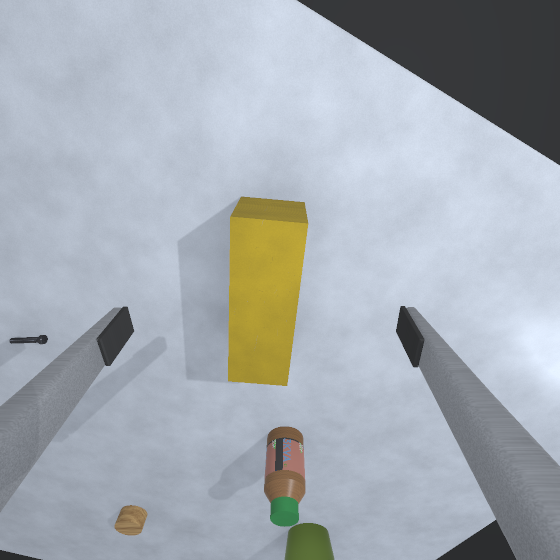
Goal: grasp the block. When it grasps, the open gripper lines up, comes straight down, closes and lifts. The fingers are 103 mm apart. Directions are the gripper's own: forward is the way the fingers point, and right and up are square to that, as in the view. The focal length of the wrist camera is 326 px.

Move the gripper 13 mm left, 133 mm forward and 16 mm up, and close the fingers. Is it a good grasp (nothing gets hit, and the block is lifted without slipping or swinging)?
No.
